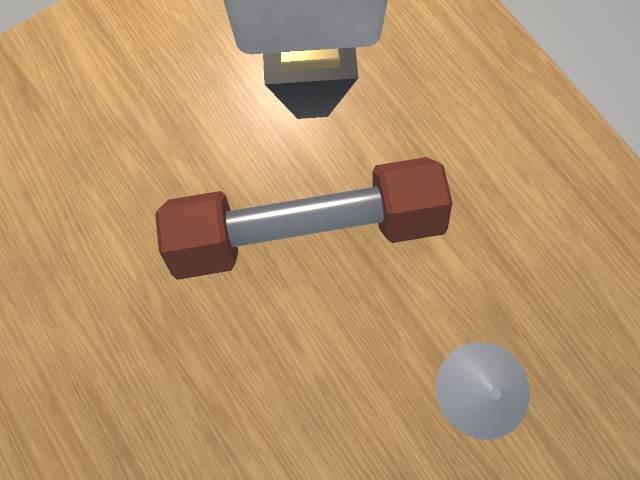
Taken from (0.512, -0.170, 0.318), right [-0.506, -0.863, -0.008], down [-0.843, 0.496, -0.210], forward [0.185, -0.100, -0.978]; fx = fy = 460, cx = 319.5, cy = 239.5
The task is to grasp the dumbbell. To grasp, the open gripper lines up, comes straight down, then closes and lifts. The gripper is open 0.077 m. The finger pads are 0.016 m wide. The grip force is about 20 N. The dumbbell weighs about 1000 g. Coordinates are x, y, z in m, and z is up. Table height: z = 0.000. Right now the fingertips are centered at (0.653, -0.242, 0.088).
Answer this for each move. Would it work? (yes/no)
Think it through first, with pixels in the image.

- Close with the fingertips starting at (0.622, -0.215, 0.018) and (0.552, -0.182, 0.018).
Open fingertips: (299, 165) and (308, 275)
Their height above the table: 0.018 m
Way in: clear.
The fingers overlap it by 0.018 m from their tips.
Width at the pads: 0.025 m
Once gripped, the pads press on it about 5° from head-on.
Weight: about 1000 g
Center of mass: (305, 216), 0.001 m horizontally from the middle of where it's gripped
The pads can hold that.
Answer: yes
